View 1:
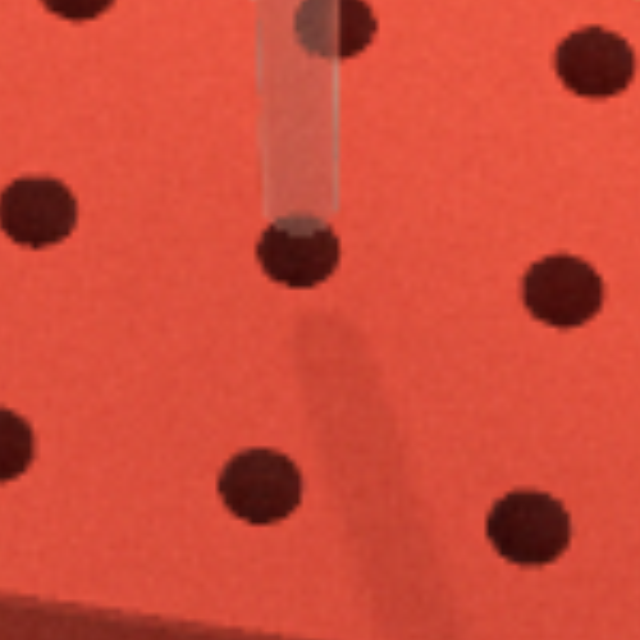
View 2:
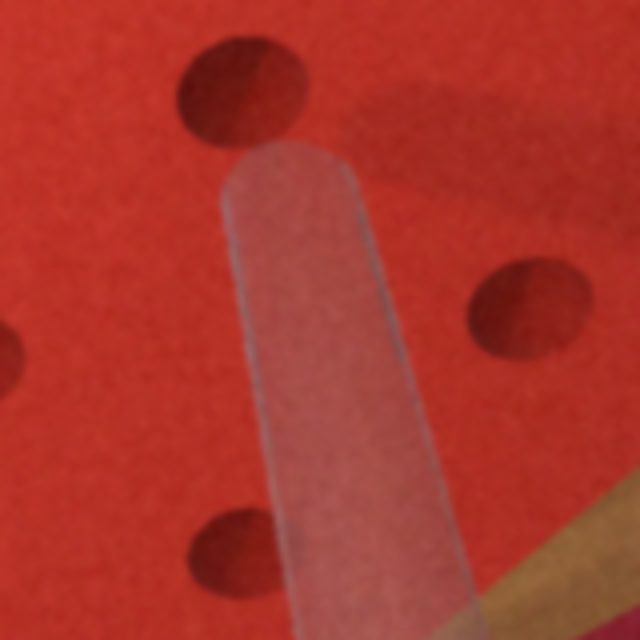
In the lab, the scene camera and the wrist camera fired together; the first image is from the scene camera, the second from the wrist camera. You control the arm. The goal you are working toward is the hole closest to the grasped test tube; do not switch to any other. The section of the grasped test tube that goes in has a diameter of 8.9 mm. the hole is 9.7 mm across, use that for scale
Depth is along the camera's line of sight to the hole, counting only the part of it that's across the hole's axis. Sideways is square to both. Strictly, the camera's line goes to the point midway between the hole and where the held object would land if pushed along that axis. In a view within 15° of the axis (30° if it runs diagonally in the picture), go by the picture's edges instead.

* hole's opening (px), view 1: (298, 251)
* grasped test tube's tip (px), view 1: (300, 205)
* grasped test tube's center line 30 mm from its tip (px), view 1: (296, 40)
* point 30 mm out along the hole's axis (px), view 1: (318, 122)
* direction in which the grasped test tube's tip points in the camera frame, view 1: [0.09, 0.53, 0.84]
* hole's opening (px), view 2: (242, 93)
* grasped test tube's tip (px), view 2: (288, 192)
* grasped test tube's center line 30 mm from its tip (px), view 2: (361, 512)
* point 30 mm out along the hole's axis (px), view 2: (385, 363)
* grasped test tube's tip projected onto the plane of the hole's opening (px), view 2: (241, 102)
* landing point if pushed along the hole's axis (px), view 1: (293, 253)

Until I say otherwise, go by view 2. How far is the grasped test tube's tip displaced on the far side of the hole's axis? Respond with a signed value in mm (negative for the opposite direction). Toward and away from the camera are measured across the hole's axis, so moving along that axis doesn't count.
1

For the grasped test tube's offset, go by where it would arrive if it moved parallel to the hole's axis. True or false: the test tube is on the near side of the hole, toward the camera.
False

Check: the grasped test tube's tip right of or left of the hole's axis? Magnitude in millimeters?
0 mm

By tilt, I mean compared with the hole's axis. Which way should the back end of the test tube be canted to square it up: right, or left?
It should be canted right.

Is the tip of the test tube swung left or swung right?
It's swung right.
